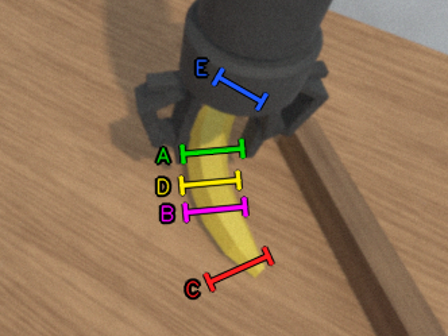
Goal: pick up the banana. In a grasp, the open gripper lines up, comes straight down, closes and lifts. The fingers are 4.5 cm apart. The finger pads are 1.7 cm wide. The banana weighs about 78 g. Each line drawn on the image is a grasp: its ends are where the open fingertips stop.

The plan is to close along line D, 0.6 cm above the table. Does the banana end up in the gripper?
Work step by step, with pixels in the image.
Open fingertips: [181, 185] and [238, 180]
Way in: clear.
The fingers overlap it by 2.1 cm from their tips.
Width at the pads: 3.1 cm
Once gripped, the pads press on it head-on.
Weight: about 78 g
Center of mass: [217, 164], 1.4 cm horizontally from the middle of where it's gripped
The pads can hold that.
Answer: Yes
